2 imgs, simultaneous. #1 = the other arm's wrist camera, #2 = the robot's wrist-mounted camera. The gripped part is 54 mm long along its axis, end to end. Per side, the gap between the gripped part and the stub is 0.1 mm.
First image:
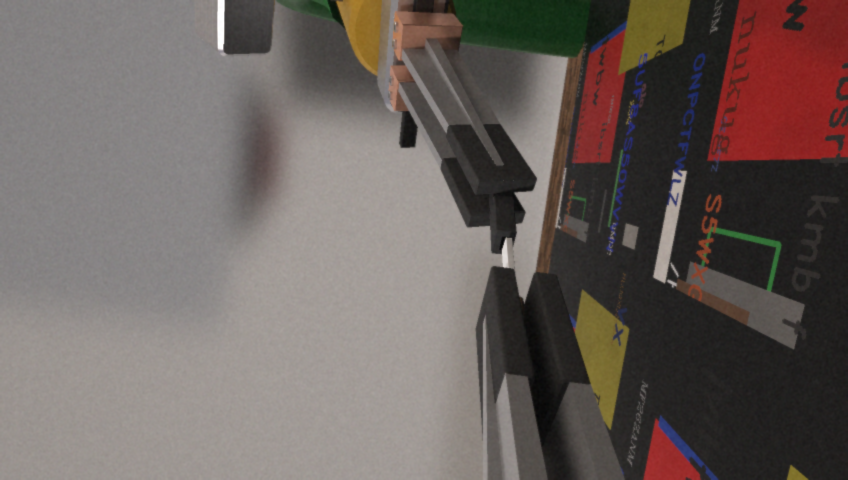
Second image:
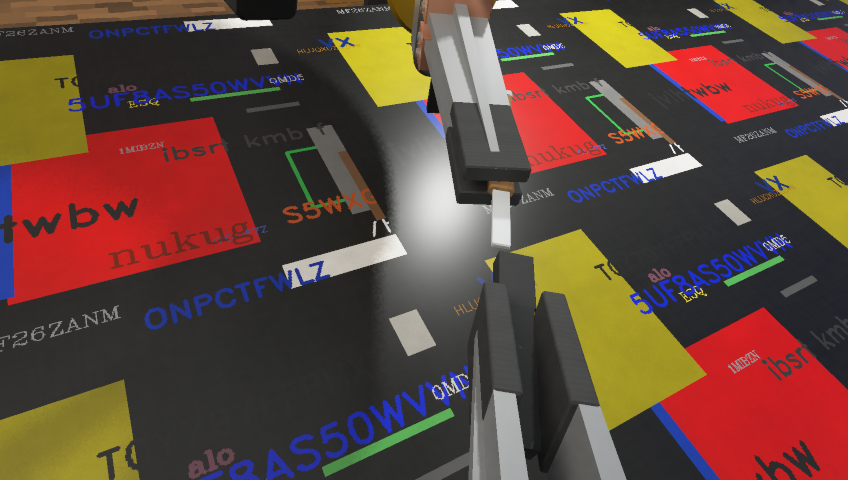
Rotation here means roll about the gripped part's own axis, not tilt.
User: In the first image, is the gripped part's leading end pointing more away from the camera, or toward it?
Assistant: toward
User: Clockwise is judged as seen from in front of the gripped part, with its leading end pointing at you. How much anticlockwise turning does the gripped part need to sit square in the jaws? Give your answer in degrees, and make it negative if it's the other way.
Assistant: -3
